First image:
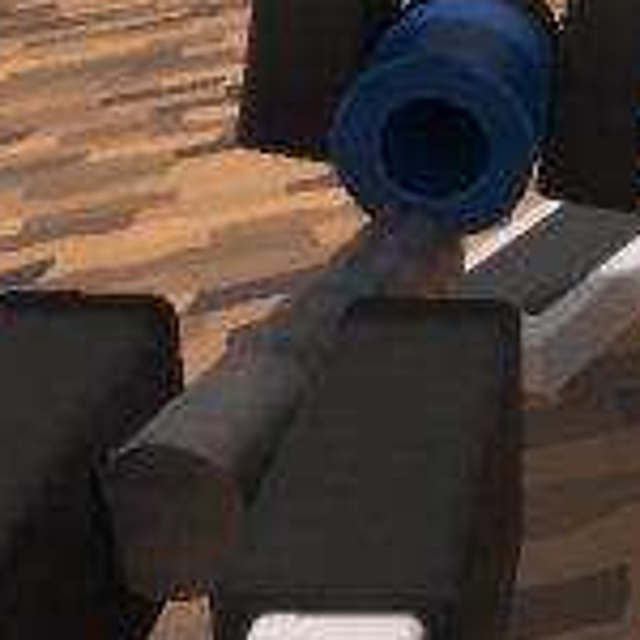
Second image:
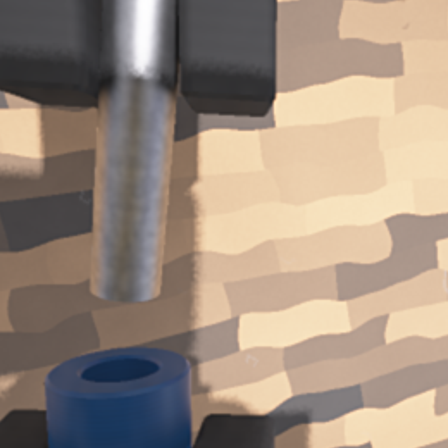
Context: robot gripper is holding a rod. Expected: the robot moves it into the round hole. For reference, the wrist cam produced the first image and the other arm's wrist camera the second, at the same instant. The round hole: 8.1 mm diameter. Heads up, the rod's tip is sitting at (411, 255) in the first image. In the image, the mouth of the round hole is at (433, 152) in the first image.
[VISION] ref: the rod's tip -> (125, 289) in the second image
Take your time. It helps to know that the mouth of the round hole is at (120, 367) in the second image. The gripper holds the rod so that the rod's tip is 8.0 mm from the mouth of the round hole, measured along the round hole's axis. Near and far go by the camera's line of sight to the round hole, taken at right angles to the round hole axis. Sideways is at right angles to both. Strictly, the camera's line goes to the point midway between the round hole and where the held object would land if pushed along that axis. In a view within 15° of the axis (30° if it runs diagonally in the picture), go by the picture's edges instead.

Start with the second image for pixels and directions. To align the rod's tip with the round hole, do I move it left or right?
Left

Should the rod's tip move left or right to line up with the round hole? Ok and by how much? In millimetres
1 mm left

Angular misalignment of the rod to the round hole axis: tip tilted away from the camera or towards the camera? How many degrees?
9 degrees away

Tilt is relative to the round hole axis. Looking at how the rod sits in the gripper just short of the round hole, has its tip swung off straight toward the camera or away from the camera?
Its tip has swung 9° away from the camera.

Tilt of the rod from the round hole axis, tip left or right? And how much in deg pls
5 degrees left

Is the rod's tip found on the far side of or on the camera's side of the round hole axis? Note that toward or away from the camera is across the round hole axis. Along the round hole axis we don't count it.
Far side

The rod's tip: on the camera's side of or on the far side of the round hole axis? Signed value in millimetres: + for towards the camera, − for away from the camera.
-4
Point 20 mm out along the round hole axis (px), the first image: (370, 292)
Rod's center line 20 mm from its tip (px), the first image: (291, 386)
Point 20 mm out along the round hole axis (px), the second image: (112, 187)
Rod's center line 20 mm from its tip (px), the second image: (137, 113)
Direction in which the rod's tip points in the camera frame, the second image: [-0.18, 0.94, 0.29]
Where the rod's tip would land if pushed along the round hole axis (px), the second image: (128, 355)
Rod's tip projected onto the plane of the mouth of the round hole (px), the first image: (433, 202)

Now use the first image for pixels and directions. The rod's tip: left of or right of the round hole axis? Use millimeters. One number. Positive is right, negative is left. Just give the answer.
1

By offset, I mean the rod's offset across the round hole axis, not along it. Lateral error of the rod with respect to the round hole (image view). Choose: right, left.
Right
